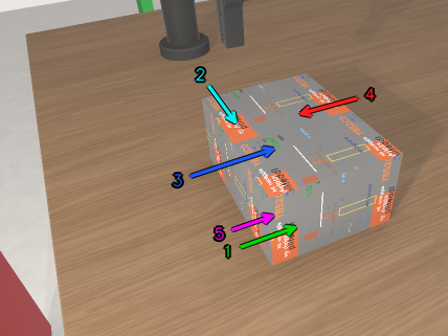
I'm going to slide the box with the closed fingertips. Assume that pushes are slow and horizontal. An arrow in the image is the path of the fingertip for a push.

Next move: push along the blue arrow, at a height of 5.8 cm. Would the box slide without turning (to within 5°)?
Yes.
